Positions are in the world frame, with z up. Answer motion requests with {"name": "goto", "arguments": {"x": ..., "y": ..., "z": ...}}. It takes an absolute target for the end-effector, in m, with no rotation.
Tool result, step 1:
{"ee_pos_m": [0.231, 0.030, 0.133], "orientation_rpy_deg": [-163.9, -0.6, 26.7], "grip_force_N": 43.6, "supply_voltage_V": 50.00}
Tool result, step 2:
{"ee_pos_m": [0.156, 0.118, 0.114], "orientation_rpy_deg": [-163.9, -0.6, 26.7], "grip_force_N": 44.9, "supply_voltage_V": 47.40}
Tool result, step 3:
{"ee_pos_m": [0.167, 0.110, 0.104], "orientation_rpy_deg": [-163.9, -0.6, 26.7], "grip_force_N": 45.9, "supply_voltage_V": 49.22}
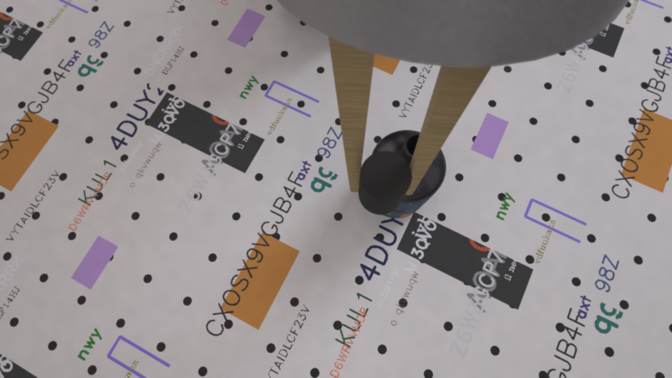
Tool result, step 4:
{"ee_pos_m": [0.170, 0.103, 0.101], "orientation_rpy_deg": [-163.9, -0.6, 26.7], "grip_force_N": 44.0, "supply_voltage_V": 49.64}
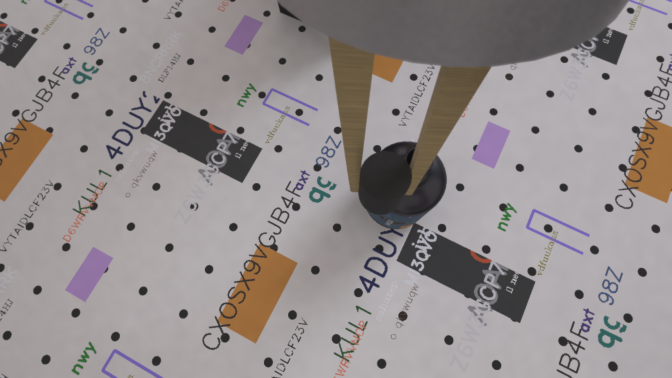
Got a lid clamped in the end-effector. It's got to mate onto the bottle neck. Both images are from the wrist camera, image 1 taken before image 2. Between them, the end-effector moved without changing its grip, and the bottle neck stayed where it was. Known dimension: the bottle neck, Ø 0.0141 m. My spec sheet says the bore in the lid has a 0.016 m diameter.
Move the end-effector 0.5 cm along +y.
{"name": "goto", "arguments": {"x": 0.170, "y": 0.108, "z": 0.101}}
